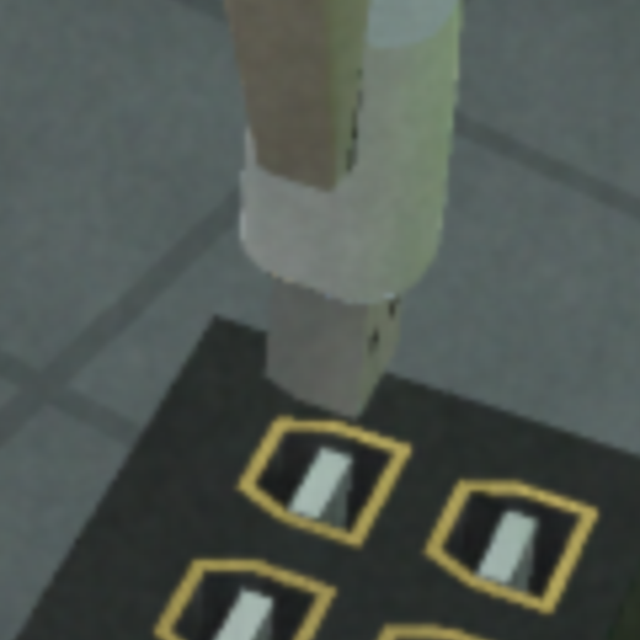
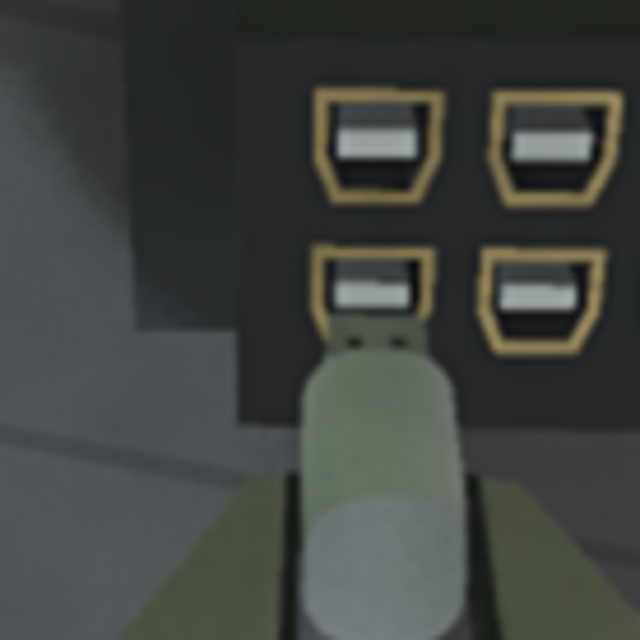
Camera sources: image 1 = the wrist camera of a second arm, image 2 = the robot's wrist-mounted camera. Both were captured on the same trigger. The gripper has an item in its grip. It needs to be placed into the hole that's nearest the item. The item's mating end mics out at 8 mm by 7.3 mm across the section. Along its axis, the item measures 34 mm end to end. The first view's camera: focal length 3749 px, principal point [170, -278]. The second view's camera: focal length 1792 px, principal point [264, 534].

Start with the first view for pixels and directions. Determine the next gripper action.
It's lined up and straight, so guide it straight in.
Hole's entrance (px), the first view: [321, 475]
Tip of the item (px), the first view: [328, 368]
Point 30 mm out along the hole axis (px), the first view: [348, 156]
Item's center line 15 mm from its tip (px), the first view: [342, 207]
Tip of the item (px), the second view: [373, 352]
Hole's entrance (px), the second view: [371, 299]
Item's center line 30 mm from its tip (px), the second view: [383, 543]
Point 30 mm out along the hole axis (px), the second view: [380, 467]
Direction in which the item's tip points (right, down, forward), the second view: [0.03, -0.53, 0.85]
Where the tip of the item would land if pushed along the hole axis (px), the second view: [371, 300]
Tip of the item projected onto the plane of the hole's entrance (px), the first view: [319, 473]
